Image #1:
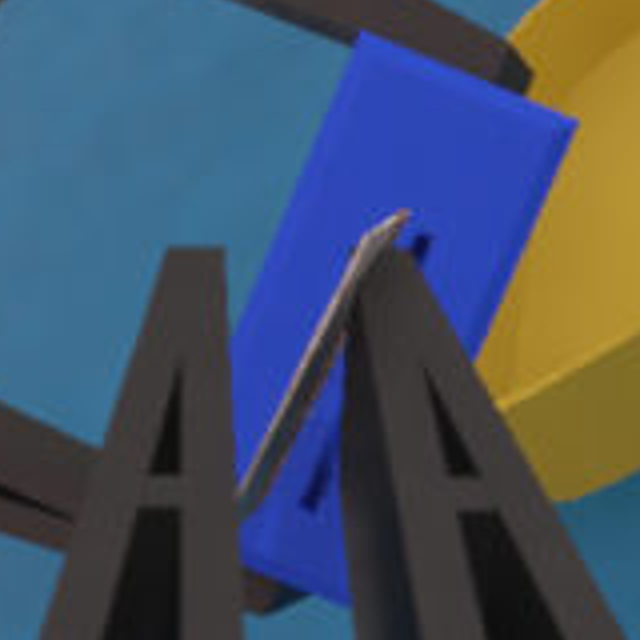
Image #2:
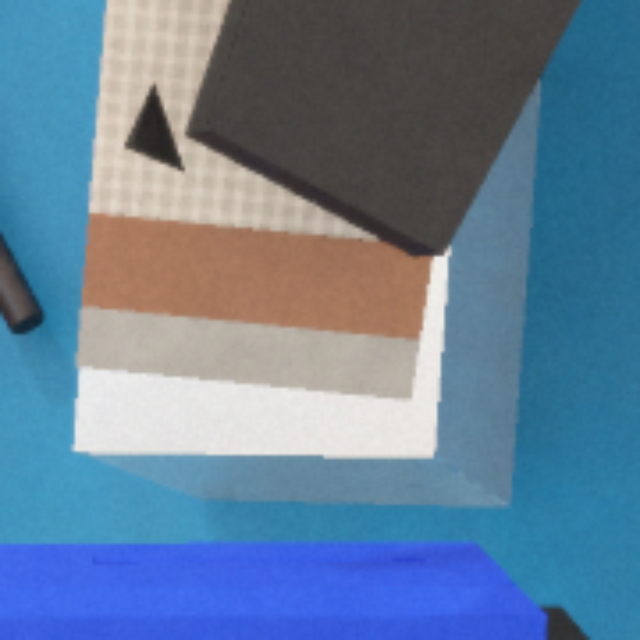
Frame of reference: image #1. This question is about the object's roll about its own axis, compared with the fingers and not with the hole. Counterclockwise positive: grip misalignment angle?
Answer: -25°
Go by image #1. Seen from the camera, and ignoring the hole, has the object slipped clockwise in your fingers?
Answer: Yes
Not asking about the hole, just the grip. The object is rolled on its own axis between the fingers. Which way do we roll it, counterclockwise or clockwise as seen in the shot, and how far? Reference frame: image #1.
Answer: Counterclockwise, 25°
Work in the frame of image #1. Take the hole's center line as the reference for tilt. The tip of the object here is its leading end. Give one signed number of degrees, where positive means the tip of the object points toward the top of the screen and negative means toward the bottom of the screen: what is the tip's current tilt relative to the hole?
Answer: 2
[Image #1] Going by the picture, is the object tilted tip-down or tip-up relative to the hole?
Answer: tip-up
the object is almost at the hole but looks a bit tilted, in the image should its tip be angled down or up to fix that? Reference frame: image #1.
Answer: its tip should be angled down.
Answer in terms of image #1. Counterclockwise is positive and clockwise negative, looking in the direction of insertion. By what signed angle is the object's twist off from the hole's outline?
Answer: -3°
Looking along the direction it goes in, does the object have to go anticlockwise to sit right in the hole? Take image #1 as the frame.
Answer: Yes
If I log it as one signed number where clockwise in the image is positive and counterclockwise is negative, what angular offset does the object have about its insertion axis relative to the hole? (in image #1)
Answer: 3°
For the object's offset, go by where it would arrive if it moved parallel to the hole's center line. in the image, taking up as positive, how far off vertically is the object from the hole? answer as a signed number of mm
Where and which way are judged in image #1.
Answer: +3 mm
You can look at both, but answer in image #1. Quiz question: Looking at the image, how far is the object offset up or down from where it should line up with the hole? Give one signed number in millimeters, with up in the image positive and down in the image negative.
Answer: +3 mm
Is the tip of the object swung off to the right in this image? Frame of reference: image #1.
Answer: Yes.
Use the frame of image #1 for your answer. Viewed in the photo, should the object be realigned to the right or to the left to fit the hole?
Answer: Right
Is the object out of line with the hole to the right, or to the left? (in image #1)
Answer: left
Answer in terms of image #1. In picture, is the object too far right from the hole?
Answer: No
